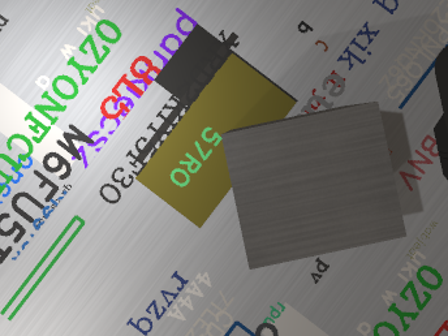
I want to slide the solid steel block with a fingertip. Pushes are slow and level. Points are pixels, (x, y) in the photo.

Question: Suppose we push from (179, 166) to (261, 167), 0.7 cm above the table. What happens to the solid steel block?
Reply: It slides along with almost no turn.

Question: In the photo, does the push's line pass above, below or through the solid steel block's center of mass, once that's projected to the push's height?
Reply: Through it

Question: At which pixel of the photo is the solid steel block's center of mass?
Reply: (304, 173)

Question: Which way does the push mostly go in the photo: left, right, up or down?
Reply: right
